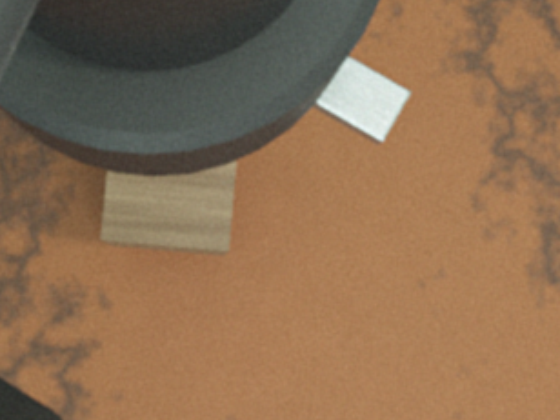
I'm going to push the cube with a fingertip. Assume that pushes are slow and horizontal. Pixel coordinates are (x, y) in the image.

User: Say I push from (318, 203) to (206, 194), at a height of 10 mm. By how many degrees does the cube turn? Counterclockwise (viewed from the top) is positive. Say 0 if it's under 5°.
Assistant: 0
